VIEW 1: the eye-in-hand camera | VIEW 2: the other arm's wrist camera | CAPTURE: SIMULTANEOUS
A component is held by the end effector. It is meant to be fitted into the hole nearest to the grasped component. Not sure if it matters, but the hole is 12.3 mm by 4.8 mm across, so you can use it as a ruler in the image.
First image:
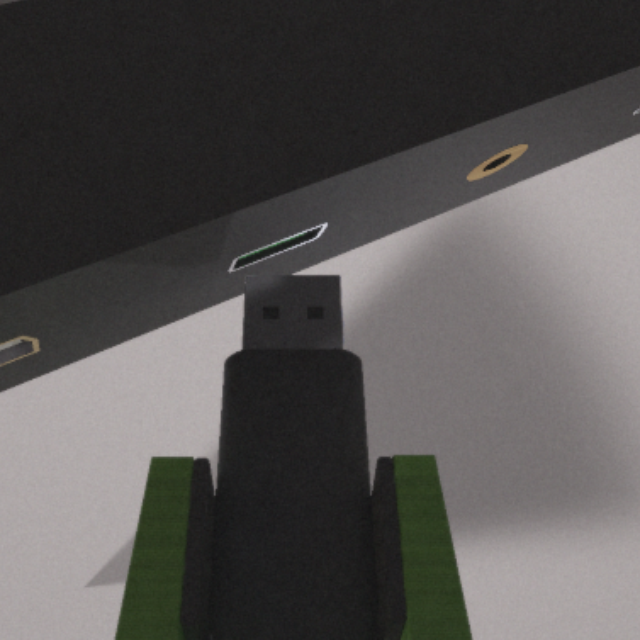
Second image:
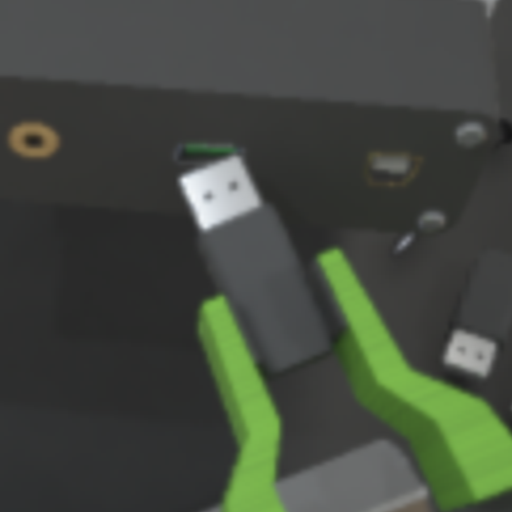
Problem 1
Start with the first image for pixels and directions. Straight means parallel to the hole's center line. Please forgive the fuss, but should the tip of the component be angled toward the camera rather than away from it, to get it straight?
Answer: Yes
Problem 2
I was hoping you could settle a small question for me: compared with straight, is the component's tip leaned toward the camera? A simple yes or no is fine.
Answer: No
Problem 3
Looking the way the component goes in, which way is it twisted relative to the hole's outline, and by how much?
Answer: Counterclockwise, 9°
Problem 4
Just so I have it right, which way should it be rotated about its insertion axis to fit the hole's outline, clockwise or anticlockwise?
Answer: Clockwise
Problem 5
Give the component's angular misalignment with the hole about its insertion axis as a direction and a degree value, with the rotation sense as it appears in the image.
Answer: anticlockwise 9 deg
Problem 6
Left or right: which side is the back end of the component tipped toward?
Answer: Left
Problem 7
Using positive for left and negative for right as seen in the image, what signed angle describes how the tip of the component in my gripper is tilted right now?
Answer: -21°
